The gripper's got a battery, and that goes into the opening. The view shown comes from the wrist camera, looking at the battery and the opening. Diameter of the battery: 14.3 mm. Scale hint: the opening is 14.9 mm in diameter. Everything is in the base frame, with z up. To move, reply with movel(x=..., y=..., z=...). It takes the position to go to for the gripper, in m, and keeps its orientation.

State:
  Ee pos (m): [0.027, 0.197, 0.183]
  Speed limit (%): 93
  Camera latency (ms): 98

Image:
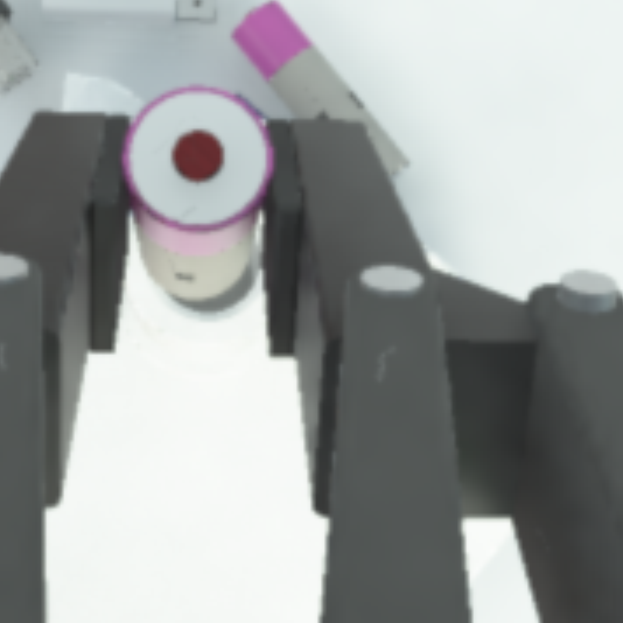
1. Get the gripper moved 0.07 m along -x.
movel(x=-0.043, y=0.197, z=0.183)
